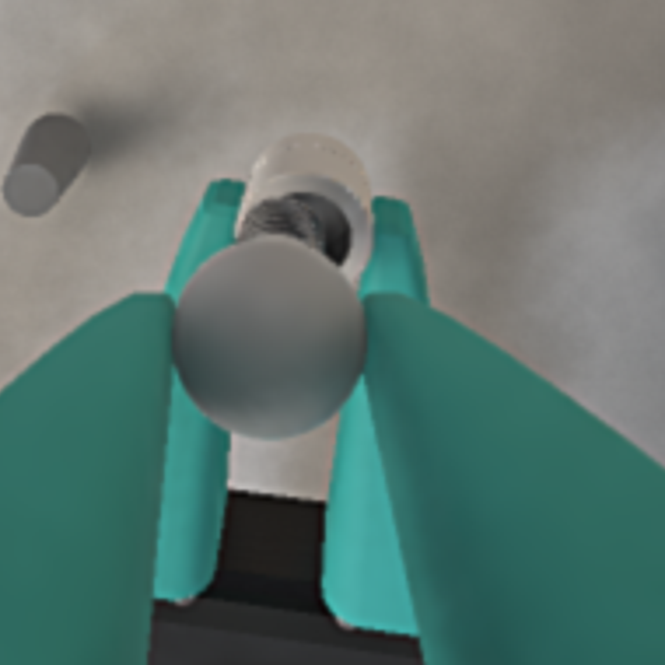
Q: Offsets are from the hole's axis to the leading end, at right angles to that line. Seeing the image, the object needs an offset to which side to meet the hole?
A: The right
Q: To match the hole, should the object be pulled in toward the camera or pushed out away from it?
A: Pushed out
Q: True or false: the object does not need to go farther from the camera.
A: False
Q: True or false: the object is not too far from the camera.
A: True
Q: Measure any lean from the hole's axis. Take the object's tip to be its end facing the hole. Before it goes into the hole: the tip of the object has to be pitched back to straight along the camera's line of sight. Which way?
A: Away from the lens
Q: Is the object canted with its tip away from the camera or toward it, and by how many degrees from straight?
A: Tip toward the camera, 5°
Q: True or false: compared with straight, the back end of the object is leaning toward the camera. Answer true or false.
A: false
